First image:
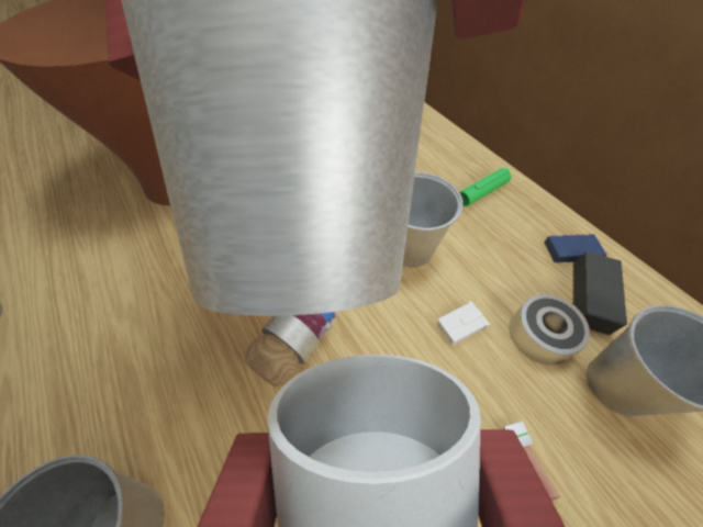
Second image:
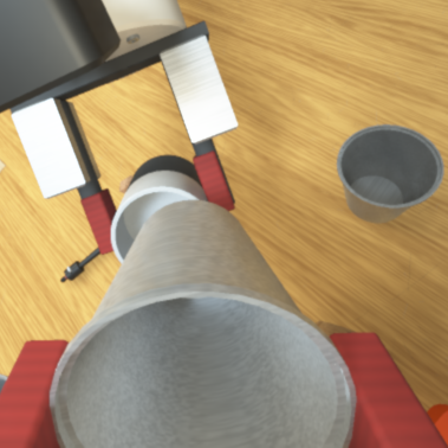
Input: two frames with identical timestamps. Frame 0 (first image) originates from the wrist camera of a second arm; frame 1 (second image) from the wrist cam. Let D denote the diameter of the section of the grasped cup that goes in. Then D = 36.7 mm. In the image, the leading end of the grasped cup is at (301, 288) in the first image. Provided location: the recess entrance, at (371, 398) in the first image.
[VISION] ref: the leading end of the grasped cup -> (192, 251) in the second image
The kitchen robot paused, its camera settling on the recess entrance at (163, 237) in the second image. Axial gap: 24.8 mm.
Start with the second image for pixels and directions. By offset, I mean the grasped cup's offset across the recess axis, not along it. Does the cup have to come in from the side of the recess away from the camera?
No
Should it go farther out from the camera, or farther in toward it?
Farther out from the camera, 8 mm.
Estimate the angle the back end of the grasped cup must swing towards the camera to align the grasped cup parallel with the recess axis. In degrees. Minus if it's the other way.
3
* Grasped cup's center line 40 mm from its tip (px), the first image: (291, 60)
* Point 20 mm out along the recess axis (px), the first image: (368, 305)
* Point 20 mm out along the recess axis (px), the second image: (160, 263)
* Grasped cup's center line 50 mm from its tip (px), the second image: (199, 391)
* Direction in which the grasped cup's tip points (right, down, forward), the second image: [0.03, -0.30, 0.95]
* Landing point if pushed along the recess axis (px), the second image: (190, 220)
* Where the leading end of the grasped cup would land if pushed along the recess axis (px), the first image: (309, 408)
